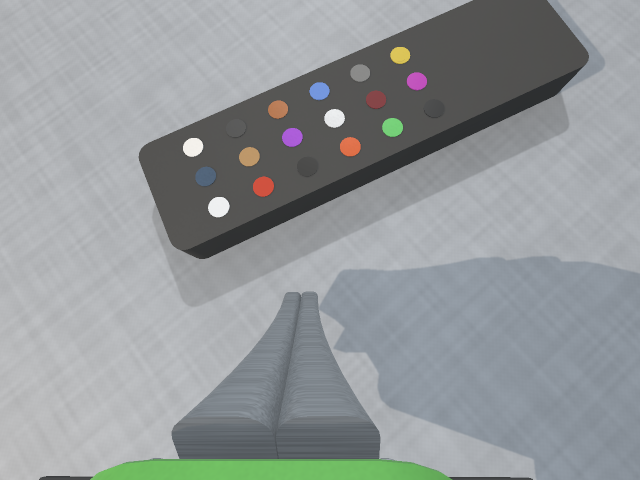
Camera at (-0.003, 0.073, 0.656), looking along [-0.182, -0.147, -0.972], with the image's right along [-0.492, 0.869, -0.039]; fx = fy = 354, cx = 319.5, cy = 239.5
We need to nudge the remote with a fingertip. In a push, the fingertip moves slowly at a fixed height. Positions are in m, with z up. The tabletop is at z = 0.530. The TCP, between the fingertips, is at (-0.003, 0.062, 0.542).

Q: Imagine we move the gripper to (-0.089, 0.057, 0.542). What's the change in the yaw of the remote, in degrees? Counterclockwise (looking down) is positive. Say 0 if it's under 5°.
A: 6

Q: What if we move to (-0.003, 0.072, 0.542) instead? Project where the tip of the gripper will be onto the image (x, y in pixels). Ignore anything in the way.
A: (331, 323)

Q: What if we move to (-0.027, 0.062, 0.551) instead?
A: (340, 234)
